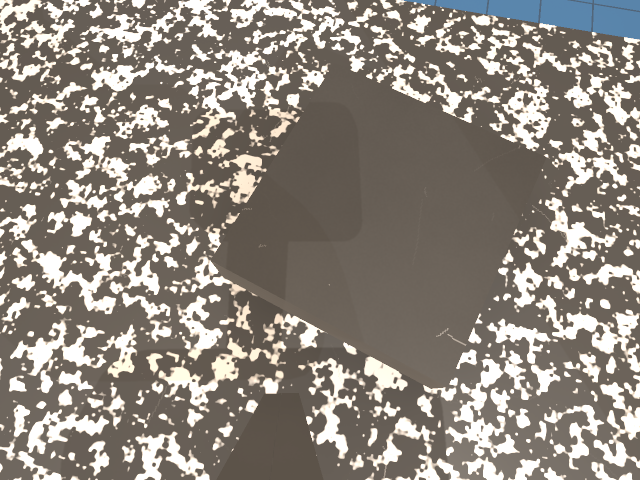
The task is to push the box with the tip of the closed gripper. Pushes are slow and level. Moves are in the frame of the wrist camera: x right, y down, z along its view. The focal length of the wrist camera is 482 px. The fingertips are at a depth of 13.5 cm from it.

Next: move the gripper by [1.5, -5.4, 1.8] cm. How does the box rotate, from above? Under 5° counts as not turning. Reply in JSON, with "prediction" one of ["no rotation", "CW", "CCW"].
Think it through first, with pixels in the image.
The push goes from [282, 403] to [334, 213].
In the image, it goes mostly up.
The center of mass is at [380, 218]. Projected to the push's height, it's at [382, 212].
The push's line passes left of the center of mass.
Pushing up, left of the center of mass, turns it clockwise.
Answer: {"prediction": "CW"}
